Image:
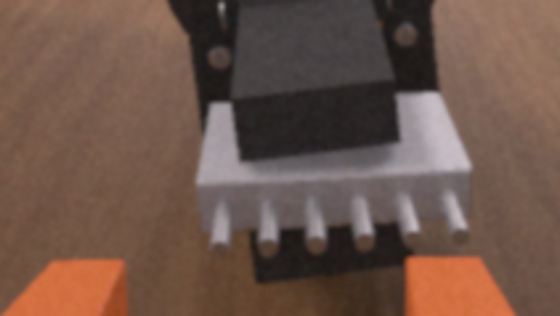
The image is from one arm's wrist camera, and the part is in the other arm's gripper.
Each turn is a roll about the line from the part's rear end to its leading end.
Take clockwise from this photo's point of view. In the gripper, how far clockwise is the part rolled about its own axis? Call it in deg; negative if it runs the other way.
+4
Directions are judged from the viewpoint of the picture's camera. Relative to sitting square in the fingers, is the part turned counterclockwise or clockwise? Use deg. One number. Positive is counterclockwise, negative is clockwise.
-4
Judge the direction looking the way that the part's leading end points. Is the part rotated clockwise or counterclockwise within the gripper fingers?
counterclockwise
